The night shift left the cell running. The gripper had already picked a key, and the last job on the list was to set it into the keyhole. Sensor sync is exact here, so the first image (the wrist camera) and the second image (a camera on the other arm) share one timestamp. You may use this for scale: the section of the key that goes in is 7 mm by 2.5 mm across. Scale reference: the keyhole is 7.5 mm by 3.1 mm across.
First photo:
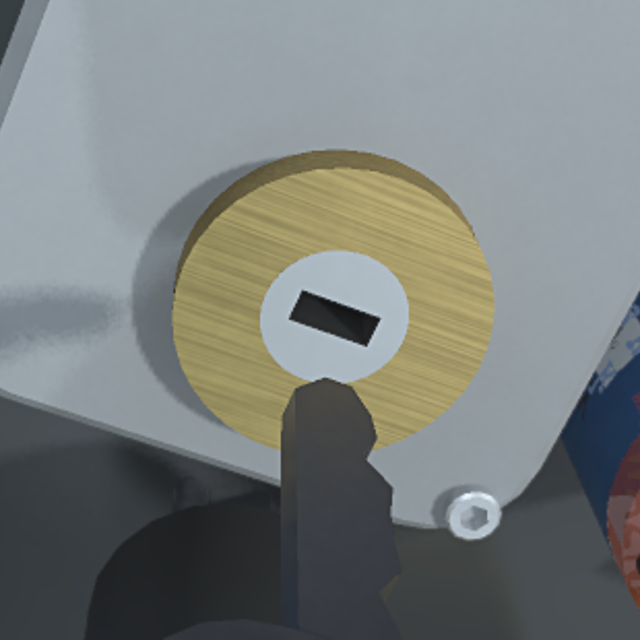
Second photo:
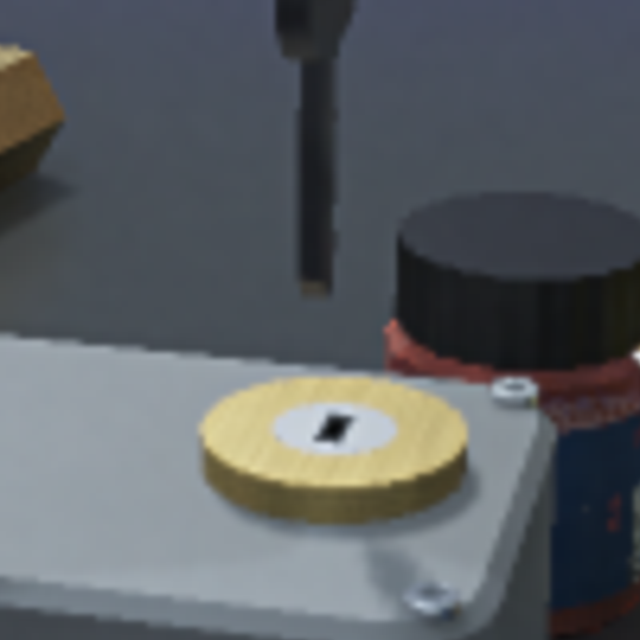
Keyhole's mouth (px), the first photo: (334, 318)
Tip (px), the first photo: (331, 395)
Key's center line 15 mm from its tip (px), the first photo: (341, 527)
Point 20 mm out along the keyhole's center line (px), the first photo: (359, 456)
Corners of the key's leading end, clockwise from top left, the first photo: (325, 376), (351, 386), (338, 414), (312, 405)
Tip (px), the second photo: (316, 294)
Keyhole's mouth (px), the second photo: (334, 428)
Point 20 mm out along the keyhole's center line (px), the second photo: (338, 250)
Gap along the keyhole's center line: 15.9 mm
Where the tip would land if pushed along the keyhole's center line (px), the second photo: (314, 436)
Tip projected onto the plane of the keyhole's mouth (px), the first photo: (316, 293)
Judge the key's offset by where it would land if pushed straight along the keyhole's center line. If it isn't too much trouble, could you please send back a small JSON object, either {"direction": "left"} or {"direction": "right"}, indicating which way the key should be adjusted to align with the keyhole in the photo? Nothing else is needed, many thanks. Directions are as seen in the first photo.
{"direction": "right"}
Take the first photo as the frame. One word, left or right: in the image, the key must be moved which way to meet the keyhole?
right
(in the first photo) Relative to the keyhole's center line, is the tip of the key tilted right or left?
Right
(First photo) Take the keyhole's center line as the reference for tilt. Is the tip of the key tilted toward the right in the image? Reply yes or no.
yes
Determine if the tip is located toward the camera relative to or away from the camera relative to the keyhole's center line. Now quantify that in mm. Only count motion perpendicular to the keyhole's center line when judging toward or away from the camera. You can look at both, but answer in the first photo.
2.7 mm toward
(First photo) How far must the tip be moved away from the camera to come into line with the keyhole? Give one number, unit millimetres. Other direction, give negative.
2.7
